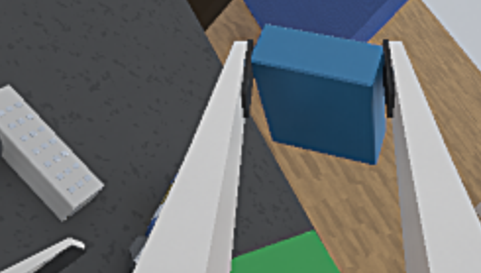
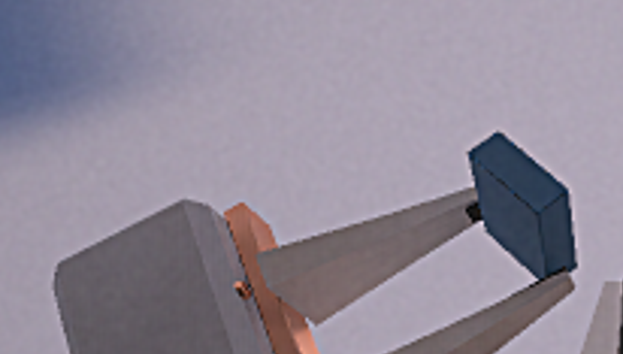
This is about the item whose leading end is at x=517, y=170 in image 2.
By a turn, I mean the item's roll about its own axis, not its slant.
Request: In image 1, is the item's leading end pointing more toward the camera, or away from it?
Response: Away
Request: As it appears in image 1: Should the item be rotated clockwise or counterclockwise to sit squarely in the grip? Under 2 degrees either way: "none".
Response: Counterclockwise
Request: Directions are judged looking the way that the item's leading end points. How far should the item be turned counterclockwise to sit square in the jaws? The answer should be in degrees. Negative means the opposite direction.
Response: 17.0
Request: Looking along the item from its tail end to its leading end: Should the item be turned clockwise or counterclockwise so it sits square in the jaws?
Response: Counterclockwise
